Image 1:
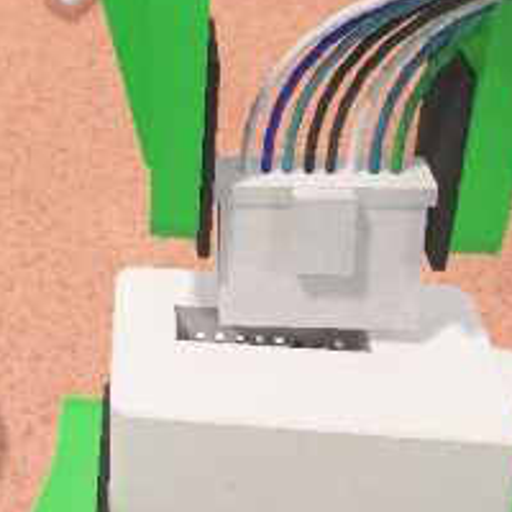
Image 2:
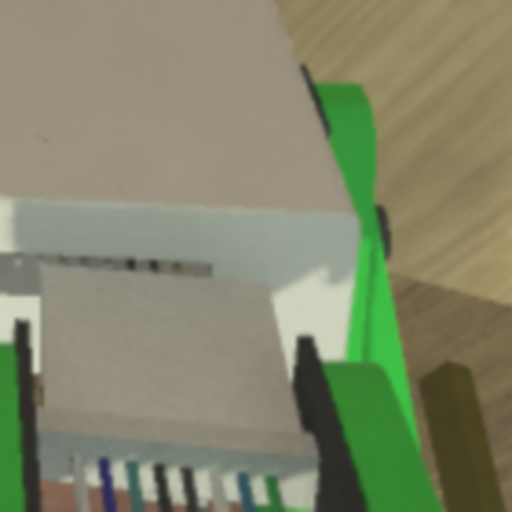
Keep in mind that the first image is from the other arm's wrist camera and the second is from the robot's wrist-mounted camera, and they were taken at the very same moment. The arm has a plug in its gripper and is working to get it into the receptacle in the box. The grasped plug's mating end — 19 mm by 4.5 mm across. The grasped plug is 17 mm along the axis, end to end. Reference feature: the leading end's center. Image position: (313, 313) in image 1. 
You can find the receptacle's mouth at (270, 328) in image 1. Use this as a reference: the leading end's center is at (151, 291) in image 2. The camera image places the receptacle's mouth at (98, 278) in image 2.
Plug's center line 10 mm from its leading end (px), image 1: (316, 231)
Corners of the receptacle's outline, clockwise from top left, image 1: (174, 305), (362, 316), (372, 353), (175, 340)
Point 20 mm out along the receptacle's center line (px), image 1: (283, 162)
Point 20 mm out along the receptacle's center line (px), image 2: (126, 490)
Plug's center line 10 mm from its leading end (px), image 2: (163, 389)
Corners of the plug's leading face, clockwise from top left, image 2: (40, 261), (268, 280), (264, 322), (39, 302)
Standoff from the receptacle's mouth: 2 mm
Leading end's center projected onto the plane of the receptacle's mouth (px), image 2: (149, 276)
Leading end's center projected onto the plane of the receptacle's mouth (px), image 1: (312, 326)
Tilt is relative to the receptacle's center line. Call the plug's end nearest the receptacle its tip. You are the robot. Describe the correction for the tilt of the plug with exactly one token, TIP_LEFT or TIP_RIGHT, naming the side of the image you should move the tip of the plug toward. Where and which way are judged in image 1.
TIP_LEFT
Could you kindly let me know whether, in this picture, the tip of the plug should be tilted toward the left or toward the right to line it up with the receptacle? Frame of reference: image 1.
The tip should be tilted toward the left.
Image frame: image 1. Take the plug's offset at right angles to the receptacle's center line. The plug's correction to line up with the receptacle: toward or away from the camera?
Toward
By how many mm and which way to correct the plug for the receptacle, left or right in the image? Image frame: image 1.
4 mm left
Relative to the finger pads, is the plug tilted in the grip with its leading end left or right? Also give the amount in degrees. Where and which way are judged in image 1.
3° right
